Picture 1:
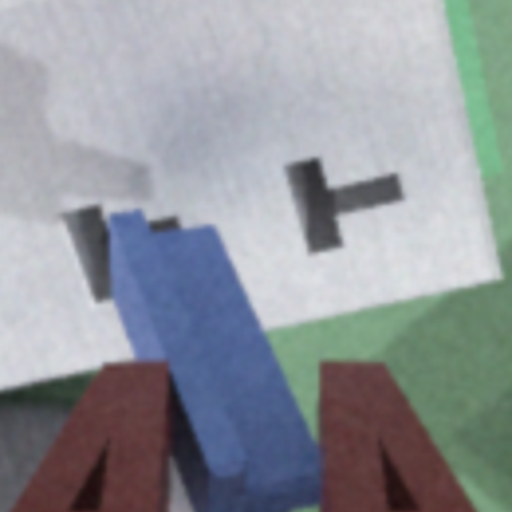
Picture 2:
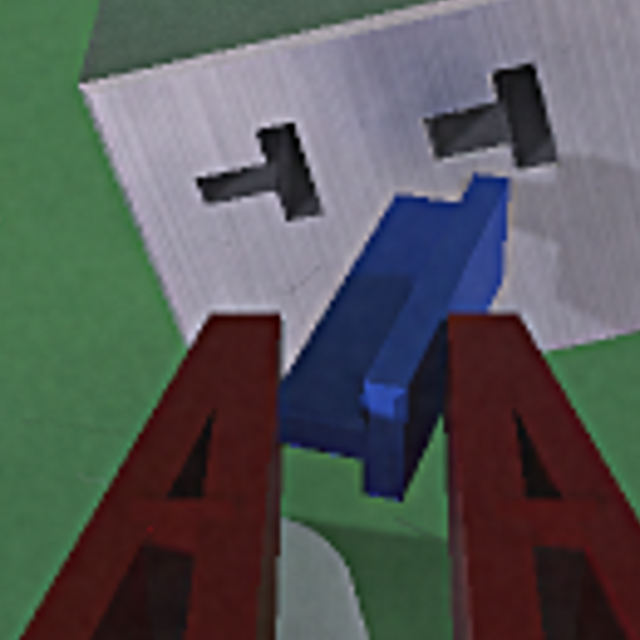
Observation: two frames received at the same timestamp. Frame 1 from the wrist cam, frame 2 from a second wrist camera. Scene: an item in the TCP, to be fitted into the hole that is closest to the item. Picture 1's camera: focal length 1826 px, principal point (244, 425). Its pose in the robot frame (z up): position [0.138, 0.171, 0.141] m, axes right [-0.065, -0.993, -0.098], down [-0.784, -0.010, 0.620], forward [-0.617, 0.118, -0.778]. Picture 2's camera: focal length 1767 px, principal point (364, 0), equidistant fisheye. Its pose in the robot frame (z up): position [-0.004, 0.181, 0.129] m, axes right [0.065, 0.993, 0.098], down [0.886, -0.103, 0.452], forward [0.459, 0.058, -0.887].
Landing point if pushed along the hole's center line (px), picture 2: (449, 173)
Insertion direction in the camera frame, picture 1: [0.00, -0.60, 0.80]
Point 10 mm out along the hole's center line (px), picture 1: (123, 321)
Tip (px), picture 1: (160, 244)
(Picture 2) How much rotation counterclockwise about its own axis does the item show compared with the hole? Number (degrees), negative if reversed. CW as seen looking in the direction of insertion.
-15
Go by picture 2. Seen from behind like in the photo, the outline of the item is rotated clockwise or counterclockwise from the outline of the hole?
clockwise
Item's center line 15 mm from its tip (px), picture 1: (216, 376)
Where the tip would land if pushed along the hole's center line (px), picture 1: (163, 206)
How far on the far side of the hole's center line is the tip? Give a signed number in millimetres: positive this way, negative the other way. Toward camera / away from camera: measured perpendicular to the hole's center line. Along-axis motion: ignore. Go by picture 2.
3
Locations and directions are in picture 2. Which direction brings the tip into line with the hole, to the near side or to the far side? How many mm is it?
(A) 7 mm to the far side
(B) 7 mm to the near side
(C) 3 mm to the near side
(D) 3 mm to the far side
C
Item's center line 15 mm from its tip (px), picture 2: (394, 327)
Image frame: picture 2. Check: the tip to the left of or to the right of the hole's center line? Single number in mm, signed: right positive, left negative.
-3
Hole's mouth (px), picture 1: (130, 249)
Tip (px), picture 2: (452, 217)
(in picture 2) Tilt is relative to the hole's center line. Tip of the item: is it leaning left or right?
Right.
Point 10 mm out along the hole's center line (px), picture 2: (497, 210)
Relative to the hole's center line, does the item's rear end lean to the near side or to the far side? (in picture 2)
Near side
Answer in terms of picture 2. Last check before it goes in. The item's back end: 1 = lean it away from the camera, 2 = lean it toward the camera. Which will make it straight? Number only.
1
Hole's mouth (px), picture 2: (488, 128)
